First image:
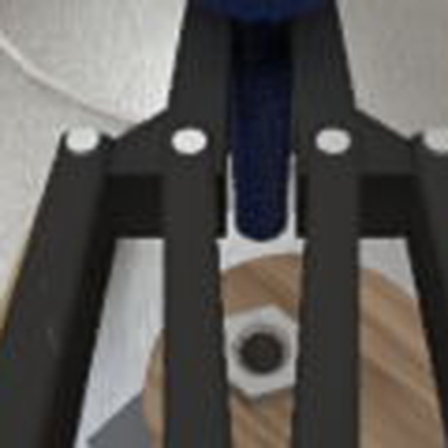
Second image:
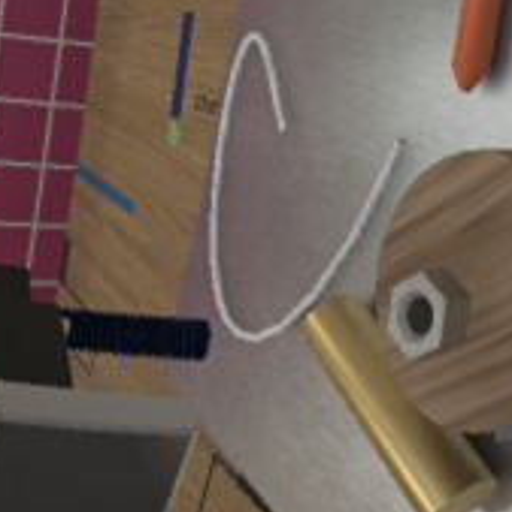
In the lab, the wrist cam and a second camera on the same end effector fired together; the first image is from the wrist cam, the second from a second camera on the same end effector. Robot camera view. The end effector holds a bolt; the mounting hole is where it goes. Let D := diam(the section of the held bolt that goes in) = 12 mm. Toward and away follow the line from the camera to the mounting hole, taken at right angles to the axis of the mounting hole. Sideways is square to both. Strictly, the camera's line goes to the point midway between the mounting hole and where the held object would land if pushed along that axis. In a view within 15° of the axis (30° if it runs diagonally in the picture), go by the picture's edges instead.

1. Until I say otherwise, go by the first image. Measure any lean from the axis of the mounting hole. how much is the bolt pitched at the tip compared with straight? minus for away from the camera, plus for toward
+12°

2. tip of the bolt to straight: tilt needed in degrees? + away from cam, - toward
+12°
